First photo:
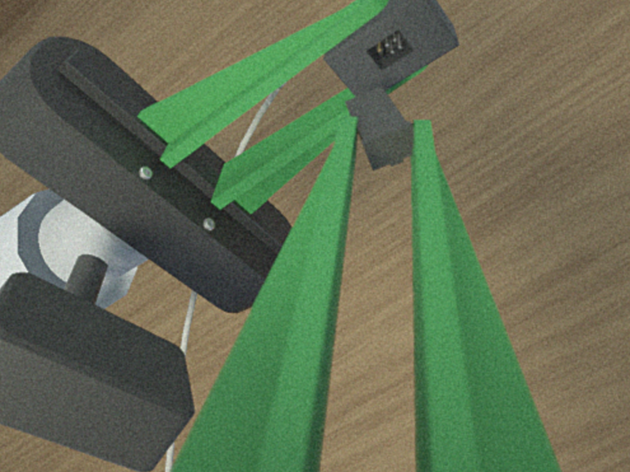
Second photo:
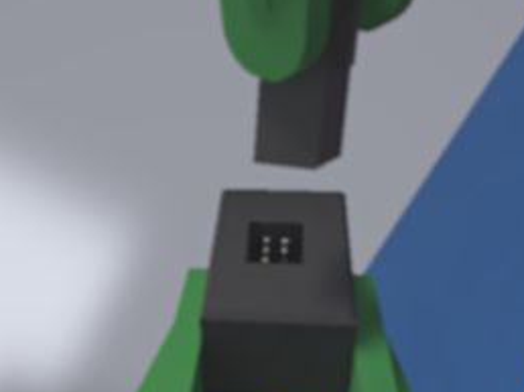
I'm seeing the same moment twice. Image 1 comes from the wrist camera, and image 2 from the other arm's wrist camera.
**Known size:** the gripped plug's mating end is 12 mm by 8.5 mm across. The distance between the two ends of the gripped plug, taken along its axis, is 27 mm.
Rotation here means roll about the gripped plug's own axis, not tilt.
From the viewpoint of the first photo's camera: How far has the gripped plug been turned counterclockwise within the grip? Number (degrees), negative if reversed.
+19
